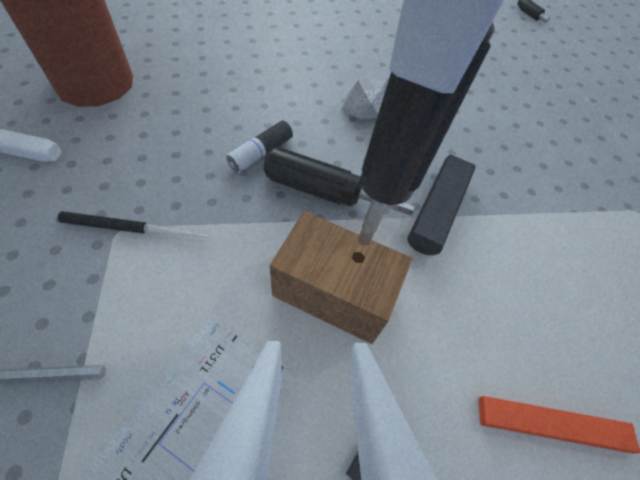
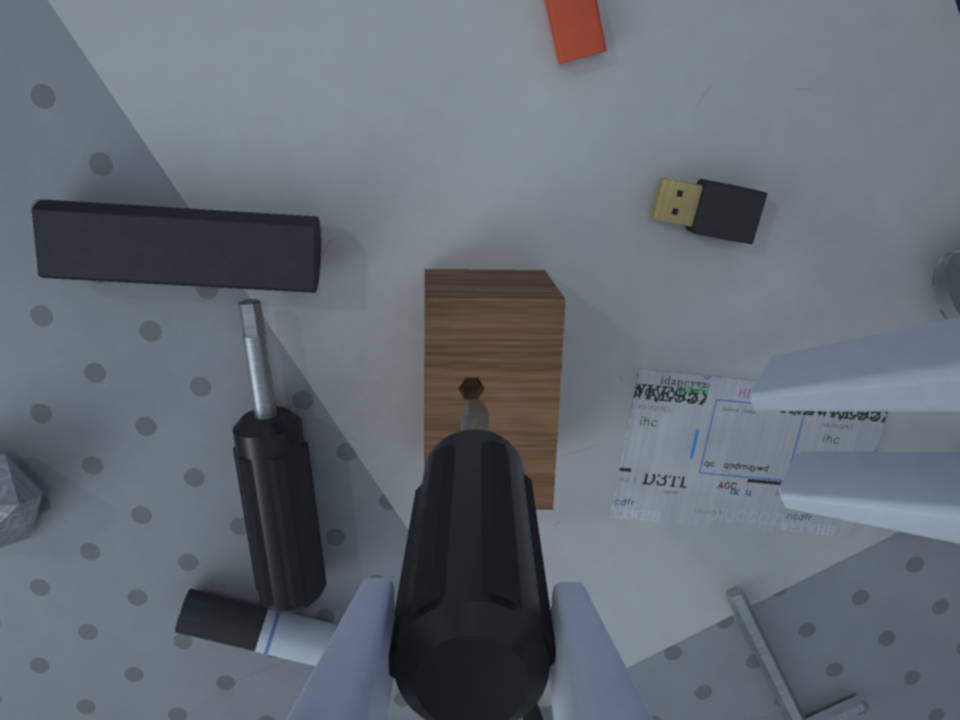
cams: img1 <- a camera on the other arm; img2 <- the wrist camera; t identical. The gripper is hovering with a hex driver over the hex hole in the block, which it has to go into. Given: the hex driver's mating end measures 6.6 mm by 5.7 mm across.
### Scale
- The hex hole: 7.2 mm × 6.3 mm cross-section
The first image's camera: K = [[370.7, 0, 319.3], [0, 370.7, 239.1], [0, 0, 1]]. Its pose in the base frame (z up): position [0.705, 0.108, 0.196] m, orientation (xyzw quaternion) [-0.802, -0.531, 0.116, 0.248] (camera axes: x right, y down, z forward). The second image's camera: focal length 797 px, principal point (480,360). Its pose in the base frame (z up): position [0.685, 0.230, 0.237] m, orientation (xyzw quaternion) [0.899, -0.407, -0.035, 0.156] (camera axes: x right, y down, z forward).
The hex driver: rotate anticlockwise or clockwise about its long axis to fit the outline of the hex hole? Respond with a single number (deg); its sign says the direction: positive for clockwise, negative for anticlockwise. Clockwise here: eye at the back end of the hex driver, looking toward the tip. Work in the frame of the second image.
0
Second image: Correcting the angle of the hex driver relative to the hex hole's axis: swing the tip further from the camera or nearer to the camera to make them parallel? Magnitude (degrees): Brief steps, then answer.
If it were straight, the hex driver would be seen about 22° from end-on
It's seen about 20° from end-on
Its back end leans 22 - 20 = 2° nearer to the camera, so its tip points further from the camera
=> 2° nearer
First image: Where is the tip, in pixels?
(364,240)
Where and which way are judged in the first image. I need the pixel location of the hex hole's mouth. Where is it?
(358,257)
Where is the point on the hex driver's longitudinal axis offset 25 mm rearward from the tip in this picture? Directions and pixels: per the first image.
(378,206)
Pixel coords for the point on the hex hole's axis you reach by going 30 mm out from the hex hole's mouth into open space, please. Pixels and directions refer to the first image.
(370,223)
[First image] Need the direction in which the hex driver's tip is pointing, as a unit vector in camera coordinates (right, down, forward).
[-0.12, 0.56, 0.82]
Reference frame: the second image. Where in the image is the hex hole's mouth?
(471,388)
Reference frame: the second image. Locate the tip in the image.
(475,410)
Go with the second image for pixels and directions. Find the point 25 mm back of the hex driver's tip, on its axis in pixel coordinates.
(474,450)
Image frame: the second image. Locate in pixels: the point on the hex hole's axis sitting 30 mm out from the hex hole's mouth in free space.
(478,433)
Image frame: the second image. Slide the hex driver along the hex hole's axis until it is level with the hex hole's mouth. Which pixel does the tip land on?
(471,388)
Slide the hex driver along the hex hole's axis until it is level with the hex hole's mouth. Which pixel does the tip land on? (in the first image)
(358,257)
